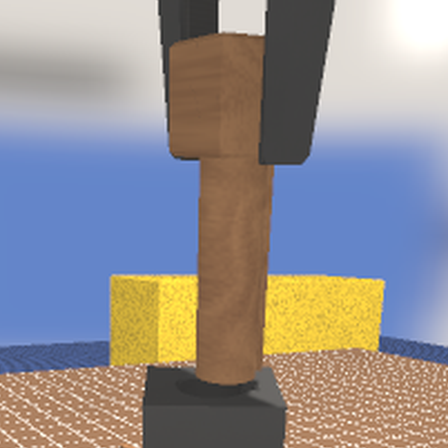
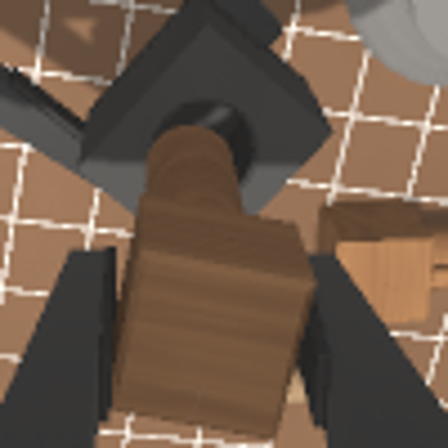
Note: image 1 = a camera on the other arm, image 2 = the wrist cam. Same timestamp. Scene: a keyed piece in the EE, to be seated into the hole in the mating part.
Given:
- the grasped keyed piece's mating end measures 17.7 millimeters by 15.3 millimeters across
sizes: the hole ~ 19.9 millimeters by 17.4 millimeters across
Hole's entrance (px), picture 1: [211, 384]
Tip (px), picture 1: [225, 374]
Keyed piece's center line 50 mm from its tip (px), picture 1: [233, 165]
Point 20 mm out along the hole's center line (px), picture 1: [214, 308]
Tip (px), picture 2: [189, 167]
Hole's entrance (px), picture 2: [205, 151]
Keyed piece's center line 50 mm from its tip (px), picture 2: [201, 273]
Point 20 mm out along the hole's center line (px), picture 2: [210, 186]
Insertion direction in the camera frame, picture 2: [0.01, -0.27, 0.96]
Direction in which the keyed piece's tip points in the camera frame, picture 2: [0.01, -0.27, 0.96]
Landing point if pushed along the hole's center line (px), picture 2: [188, 161]
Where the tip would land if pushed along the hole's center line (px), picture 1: [224, 386]

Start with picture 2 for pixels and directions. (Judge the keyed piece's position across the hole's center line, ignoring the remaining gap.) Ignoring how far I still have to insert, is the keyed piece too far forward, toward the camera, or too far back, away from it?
It's too far back.

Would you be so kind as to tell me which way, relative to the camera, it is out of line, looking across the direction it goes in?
Away from the camera

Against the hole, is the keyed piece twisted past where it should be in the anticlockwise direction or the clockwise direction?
anticlockwise

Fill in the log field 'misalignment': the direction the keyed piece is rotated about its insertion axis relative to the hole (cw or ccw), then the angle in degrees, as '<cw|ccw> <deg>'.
ccw 29
